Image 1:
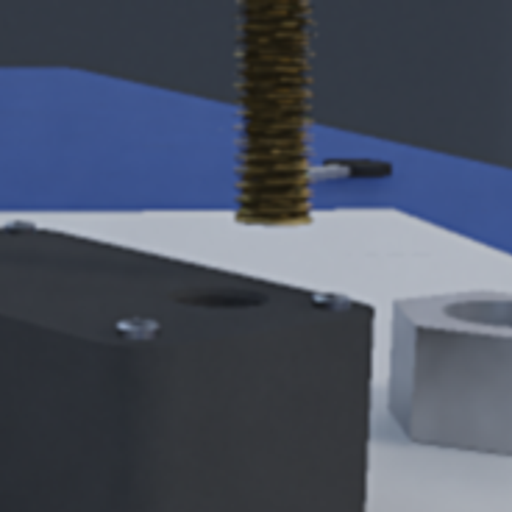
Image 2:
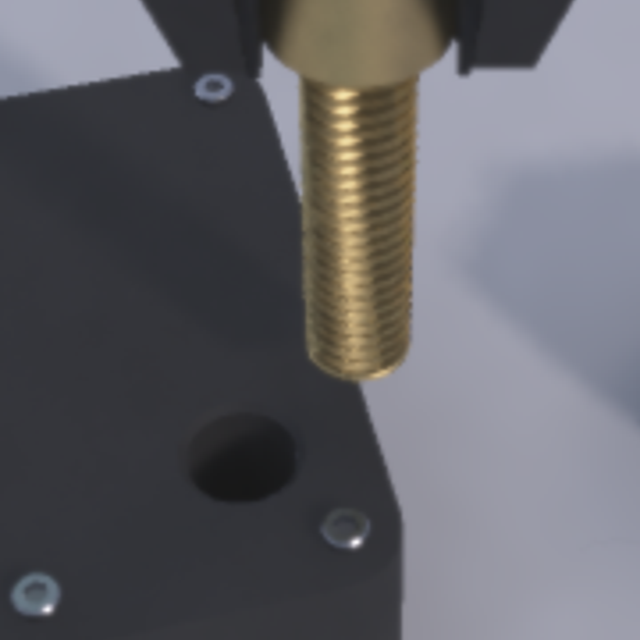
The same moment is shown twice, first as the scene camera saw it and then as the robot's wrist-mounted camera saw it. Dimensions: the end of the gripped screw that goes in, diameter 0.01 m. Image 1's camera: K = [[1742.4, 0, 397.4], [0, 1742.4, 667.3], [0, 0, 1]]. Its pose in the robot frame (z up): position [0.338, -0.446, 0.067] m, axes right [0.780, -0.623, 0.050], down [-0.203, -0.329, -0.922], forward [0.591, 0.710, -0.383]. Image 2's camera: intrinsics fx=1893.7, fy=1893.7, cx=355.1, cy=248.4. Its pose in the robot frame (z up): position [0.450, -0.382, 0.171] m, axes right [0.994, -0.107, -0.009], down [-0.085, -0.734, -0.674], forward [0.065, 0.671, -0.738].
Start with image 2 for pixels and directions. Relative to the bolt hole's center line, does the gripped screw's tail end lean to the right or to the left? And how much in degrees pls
right, 1 deg

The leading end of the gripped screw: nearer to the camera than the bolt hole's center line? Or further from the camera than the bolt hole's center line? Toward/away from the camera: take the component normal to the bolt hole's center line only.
further

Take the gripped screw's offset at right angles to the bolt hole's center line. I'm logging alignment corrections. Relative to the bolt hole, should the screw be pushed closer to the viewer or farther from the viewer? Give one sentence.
It should be pushed closer to the viewer.

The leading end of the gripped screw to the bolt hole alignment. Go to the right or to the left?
left

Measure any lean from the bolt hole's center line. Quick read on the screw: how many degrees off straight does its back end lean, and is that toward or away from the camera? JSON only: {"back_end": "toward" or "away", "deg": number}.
{"back_end": "away", "deg": 3}
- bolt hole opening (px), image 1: (218, 297)
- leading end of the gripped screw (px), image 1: (273, 222)
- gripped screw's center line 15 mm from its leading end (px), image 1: (274, 90)
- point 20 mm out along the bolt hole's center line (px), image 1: (220, 115)
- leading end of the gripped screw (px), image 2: (358, 345)
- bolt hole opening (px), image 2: (241, 452)
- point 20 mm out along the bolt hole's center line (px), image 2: (229, 313)
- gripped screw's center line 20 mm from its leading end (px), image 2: (358, 185)
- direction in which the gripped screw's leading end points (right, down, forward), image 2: [0.00, 0.72, 0.70]
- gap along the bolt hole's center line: 7 mm
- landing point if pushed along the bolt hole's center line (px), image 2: (359, 391)
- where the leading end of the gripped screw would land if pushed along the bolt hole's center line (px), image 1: (272, 281)
